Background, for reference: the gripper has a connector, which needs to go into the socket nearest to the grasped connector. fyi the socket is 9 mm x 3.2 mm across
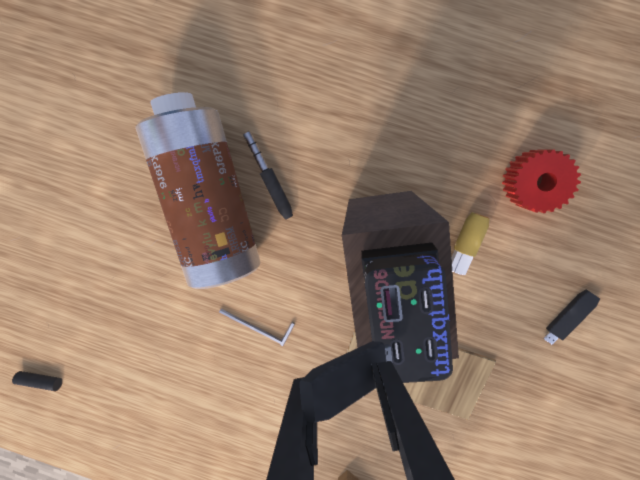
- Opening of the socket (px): (397, 352)
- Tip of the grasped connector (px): (389, 355)
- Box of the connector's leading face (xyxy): [385, 344, 392, 366]
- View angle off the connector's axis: 32.7°
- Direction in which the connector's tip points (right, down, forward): [0.62, -0.01, 0.78]
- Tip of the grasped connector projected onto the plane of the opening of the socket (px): (388, 349)
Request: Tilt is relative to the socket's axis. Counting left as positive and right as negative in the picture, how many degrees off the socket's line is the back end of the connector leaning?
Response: 29.5°
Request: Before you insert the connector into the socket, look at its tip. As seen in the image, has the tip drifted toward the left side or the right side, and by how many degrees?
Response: The right side, 29.5 degrees
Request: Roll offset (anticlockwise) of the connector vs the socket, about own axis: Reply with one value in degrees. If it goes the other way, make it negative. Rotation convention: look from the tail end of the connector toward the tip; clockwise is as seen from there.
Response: 3.2
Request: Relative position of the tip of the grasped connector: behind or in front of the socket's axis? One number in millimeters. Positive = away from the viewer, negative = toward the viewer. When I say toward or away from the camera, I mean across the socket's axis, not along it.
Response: -2
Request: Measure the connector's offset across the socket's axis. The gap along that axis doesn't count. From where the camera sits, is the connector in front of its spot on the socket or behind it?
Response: in front
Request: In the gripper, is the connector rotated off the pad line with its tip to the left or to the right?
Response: Right
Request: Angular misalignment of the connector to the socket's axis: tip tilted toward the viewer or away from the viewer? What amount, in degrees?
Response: 18.2° away
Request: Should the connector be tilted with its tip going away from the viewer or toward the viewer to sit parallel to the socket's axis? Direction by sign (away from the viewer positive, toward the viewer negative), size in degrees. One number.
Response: -18.2
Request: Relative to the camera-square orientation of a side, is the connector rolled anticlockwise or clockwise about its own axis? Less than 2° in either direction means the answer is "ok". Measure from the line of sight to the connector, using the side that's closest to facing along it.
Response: Clockwise
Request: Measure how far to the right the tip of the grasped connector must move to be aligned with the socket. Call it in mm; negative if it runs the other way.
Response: 3
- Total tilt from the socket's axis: 34.3°
